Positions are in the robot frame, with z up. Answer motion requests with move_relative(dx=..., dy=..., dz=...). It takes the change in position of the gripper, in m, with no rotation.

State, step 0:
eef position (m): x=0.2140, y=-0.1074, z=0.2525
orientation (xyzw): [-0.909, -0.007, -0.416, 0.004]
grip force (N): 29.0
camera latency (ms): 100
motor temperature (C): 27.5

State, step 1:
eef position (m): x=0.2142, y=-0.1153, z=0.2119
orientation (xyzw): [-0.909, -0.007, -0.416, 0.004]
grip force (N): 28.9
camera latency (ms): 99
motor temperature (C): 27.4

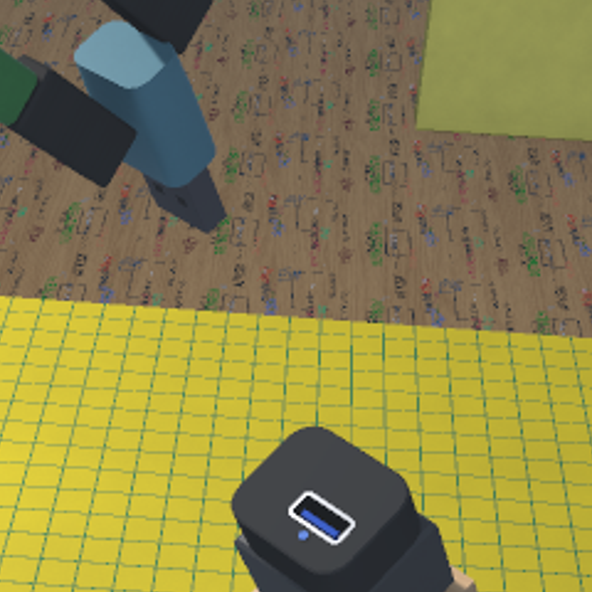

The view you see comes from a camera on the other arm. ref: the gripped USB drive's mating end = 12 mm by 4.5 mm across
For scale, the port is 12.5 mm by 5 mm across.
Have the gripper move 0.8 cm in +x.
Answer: move_relative(dx=0.0080, dy=0.0000, dz=0.0000)
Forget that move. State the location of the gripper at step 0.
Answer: x=0.2140, y=-0.1074, z=0.2525
